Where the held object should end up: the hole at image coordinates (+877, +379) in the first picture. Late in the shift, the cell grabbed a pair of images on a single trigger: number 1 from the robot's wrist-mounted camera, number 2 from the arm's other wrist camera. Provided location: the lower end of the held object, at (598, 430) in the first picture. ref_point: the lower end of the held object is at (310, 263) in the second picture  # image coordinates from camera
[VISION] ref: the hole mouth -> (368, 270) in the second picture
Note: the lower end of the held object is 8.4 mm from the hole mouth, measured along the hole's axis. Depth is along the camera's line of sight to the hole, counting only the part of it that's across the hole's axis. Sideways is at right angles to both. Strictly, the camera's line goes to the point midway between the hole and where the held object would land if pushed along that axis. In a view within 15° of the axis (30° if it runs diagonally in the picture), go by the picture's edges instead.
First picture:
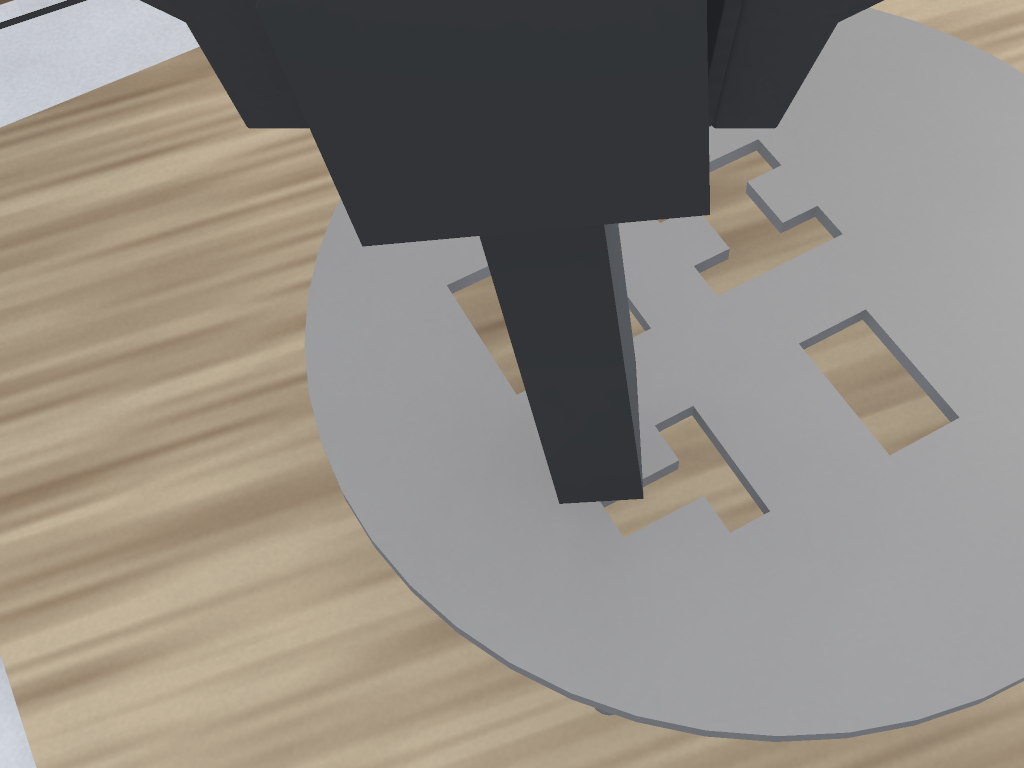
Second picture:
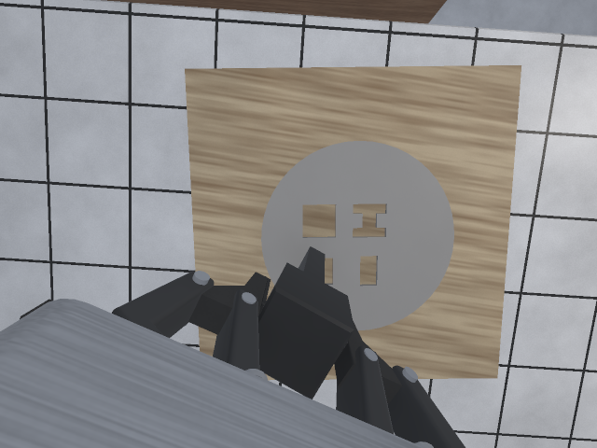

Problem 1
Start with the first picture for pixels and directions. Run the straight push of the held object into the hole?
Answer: No. Tilt the held object's rear end 4 degrees right and 4 degrees farther from the camera, pivoting on its leading end. Twist it 28 degrees counterclockwise, as seen from its rear end. Move the held object 33.9 mm right and 20.8 mm farther from the camera. Then slide it straight in.
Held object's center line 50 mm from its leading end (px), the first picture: (549, 187)
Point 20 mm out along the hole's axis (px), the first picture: (909, 293)
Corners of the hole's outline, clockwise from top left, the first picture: (798, 343), (865, 309), (959, 417), (889, 455)
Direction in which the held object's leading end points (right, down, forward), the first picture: [0.15, 0.48, 0.87]
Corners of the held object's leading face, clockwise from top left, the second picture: (310, 246), (324, 254), (310, 280), (295, 272)
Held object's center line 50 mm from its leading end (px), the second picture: (303, 295)
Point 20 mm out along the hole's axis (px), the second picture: (377, 281)
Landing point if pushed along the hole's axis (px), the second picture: (309, 259)
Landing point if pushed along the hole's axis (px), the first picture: (598, 461)
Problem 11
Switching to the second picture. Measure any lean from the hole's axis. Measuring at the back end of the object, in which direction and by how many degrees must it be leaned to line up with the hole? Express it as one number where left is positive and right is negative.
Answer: -5°
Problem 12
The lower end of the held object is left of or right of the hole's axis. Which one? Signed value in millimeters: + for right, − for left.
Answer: -31.4
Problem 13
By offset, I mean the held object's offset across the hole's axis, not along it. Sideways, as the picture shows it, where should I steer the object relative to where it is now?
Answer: Further right
